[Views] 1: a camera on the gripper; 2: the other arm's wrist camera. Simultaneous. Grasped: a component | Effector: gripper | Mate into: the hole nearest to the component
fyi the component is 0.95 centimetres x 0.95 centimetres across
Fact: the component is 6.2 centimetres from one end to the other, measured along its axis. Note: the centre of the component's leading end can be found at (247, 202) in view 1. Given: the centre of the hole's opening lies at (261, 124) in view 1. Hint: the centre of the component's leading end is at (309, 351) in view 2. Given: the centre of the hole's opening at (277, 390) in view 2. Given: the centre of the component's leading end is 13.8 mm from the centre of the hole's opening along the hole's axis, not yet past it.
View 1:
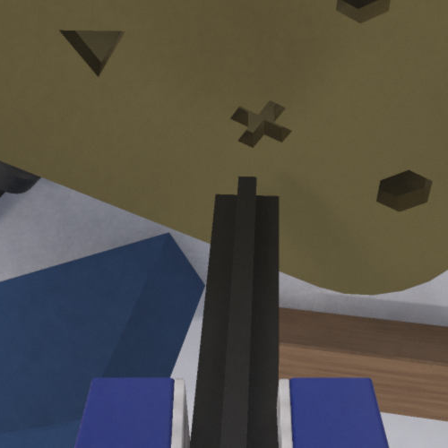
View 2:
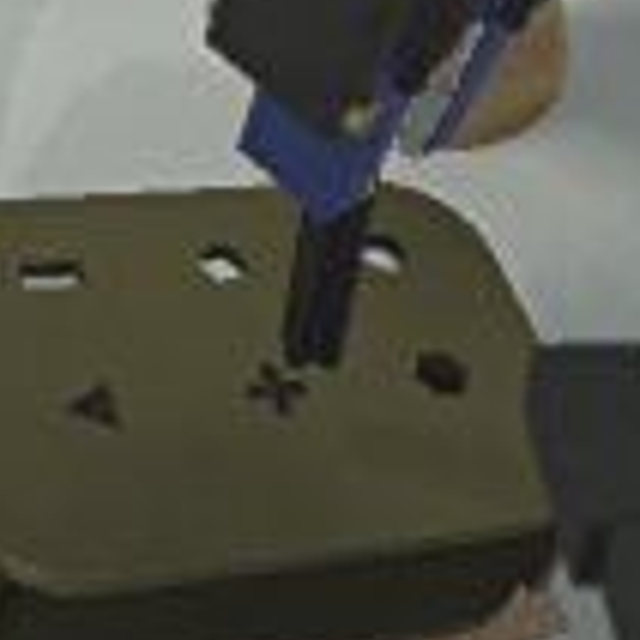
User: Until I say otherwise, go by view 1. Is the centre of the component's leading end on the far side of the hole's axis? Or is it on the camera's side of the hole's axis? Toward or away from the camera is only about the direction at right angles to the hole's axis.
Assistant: Far side
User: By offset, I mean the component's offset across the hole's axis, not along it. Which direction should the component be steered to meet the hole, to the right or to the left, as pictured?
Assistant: It should be steered to the right.
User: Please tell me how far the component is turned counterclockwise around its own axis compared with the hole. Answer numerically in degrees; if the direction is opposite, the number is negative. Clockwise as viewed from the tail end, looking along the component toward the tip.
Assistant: 30
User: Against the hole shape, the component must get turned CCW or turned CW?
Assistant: CW
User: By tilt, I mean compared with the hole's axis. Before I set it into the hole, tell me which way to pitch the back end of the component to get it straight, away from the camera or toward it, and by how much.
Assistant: Away from the camera by 8°
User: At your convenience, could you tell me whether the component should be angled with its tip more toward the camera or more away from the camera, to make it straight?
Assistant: Toward
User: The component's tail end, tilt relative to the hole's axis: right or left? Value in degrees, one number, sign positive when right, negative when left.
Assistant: -2
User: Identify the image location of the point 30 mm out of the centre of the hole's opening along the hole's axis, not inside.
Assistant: (263, 271)
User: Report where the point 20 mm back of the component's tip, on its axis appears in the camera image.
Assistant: (242, 295)
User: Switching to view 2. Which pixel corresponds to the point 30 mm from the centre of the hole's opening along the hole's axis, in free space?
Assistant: (331, 254)
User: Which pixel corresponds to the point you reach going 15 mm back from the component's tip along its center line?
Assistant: (324, 274)
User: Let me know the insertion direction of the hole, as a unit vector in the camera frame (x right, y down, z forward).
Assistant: [-0.20, 0.68, 0.71]
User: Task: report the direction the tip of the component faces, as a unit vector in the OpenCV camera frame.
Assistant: [-0.07, 0.74, 0.67]
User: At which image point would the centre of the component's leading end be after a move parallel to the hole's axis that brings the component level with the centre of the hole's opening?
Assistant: (285, 411)
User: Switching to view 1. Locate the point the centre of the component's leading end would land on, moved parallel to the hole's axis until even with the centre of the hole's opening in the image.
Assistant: (247, 141)
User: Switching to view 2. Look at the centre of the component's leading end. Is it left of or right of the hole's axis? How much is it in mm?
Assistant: 2.4 mm right
